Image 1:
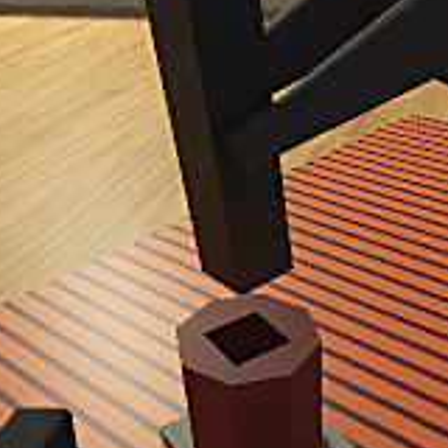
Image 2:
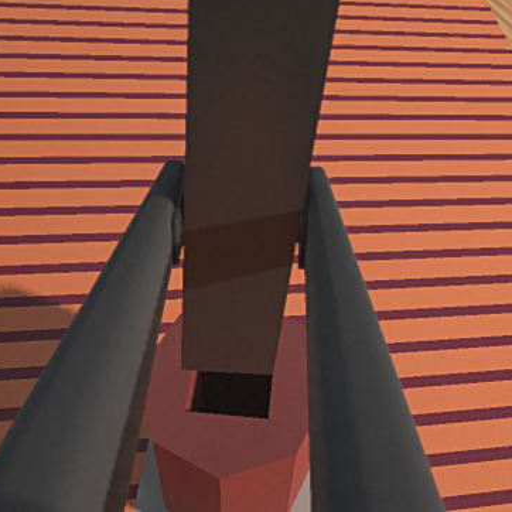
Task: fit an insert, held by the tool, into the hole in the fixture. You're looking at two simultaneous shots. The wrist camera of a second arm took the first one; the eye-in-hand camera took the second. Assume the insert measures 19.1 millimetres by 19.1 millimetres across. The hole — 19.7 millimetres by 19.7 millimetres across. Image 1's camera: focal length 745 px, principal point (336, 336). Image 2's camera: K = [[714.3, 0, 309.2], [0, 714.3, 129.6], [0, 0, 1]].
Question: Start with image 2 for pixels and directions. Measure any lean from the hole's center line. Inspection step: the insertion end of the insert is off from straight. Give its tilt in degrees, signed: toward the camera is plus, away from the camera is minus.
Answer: 3.1°

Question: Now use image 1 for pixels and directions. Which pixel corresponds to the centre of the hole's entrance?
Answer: (246, 337)

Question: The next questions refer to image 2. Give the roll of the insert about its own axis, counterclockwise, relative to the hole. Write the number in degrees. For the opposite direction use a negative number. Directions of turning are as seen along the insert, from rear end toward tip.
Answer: 4.0

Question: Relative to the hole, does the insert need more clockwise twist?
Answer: Yes.

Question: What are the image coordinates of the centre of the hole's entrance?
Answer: (232, 375)

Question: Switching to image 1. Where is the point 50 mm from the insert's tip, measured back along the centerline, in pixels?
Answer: (219, 104)

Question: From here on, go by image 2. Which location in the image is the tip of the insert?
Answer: (230, 335)

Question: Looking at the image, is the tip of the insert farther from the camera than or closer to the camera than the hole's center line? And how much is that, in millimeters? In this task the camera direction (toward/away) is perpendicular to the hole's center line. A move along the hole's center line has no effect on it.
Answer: closer, 2.1 mm

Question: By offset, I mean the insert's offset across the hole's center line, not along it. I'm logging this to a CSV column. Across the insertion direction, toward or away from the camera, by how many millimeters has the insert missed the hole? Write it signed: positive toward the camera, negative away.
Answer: 2.1

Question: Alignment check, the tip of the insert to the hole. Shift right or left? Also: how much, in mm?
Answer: right, 0.5 mm

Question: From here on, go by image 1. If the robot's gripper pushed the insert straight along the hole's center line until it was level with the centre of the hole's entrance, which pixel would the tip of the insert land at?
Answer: (252, 335)

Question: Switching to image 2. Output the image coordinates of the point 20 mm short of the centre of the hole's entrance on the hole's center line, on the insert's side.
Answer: (232, 333)

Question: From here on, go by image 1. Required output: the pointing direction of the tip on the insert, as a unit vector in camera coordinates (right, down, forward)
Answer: [0.07, 0.79, 0.61]

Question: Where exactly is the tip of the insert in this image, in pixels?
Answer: (247, 273)

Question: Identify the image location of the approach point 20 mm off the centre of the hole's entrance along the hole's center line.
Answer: (241, 283)

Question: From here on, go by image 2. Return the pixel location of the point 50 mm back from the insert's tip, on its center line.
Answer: (245, 173)

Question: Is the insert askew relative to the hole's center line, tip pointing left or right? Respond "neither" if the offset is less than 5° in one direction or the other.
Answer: neither

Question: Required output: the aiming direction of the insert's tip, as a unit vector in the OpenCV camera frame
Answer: [-0.13, 0.75, 0.65]

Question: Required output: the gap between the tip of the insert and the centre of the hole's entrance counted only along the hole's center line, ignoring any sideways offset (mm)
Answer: 23.1 mm

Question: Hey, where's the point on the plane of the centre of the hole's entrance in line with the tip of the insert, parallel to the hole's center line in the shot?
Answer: (230, 383)

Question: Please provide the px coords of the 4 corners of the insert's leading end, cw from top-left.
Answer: (195, 300), (269, 305), (267, 372), (186, 368)

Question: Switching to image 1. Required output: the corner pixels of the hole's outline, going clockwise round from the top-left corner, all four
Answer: (202, 333), (255, 311), (291, 341), (235, 366)
